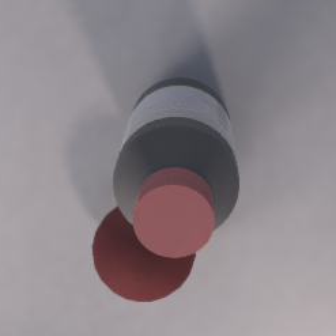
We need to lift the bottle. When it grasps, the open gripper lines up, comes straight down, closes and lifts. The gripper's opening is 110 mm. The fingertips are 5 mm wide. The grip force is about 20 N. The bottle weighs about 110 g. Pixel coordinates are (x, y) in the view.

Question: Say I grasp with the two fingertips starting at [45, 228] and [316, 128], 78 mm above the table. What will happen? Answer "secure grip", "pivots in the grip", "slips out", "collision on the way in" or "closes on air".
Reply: secure grip
